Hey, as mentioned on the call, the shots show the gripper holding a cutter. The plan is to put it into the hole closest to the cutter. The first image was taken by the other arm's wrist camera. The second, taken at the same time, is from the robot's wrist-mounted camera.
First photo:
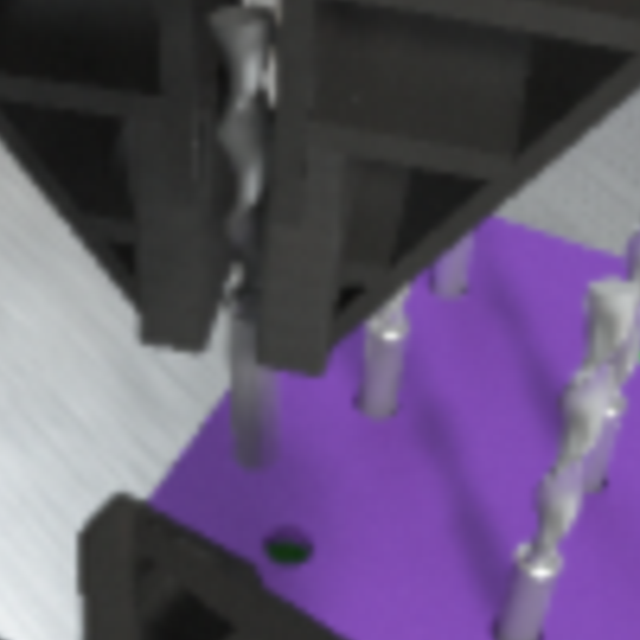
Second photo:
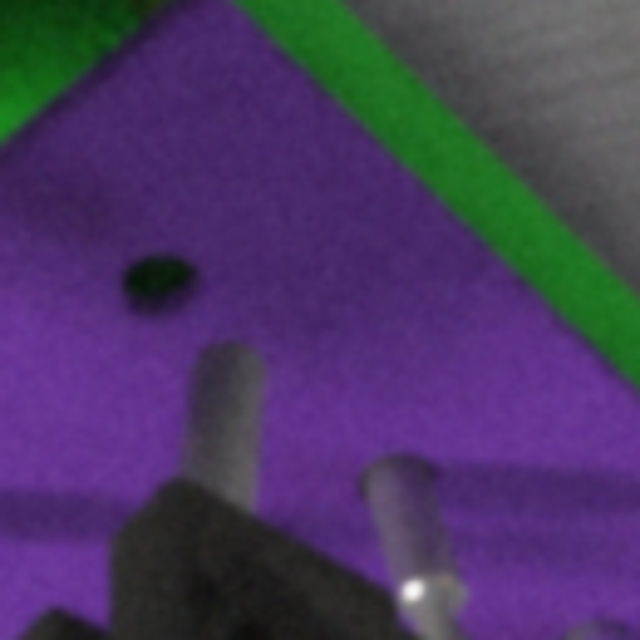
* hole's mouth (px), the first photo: (288, 545)
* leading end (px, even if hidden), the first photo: (256, 454)
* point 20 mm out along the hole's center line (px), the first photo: (304, 406)
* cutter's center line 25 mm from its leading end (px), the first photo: (252, 309)
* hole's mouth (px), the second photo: (160, 288)
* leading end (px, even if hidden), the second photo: (229, 370)
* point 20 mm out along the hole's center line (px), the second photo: (208, 503)
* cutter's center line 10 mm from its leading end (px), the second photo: (218, 461)
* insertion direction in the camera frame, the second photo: [-0.16, -0.64, 0.75]
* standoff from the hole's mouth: 12.6 mm
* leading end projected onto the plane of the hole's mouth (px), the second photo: (197, 241)
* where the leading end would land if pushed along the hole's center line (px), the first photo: (248, 538)

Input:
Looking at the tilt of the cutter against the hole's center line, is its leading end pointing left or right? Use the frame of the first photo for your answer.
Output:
right

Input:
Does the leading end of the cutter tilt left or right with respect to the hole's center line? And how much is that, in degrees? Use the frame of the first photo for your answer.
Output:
3 degrees right

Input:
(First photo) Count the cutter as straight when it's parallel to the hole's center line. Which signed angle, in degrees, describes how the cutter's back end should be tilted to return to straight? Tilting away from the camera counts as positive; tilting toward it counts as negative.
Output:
+16°

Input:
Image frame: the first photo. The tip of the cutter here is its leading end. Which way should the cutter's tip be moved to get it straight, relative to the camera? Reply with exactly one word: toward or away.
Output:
toward

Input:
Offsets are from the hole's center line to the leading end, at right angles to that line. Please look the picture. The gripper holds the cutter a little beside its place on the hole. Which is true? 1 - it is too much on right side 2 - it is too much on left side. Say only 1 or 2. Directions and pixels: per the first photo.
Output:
2

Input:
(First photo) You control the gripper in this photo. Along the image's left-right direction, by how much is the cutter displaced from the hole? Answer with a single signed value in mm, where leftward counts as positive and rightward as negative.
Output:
+4.3 mm

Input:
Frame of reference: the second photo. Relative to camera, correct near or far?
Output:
Far

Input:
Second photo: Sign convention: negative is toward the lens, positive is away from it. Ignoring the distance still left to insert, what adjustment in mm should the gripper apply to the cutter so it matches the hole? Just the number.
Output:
3.1

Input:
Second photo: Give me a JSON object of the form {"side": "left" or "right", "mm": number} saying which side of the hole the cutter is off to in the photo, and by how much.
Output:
{"side": "right", "mm": 3.0}

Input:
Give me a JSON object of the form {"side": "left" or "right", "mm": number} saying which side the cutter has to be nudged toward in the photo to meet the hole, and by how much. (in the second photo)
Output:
{"side": "left", "mm": 3.0}
